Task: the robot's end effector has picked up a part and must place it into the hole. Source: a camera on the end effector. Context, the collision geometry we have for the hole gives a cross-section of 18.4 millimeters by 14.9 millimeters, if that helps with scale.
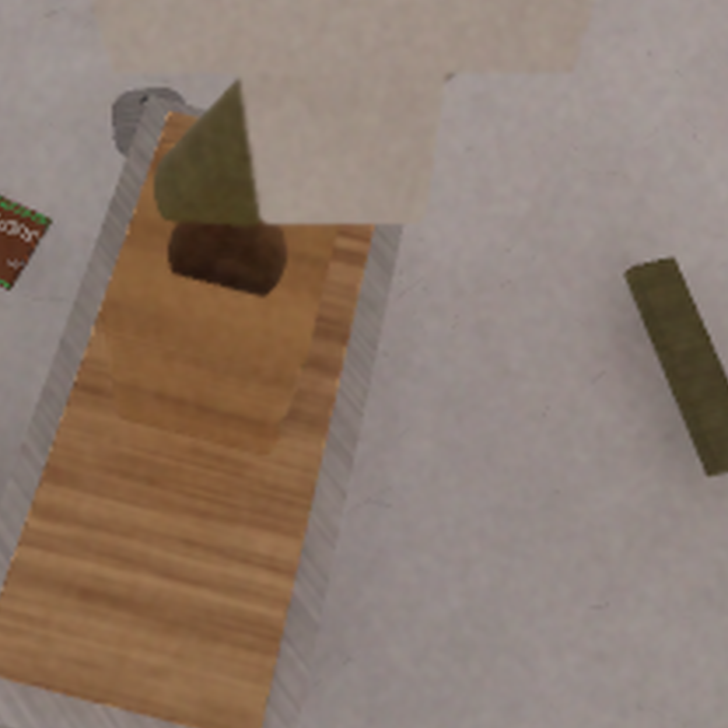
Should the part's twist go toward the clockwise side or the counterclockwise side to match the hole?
clockwise
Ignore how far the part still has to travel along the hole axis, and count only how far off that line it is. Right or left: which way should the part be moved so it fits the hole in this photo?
right
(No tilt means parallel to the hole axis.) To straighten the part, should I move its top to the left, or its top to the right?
Top to the left
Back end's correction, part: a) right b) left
b
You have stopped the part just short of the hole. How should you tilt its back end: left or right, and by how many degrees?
Left, 20°
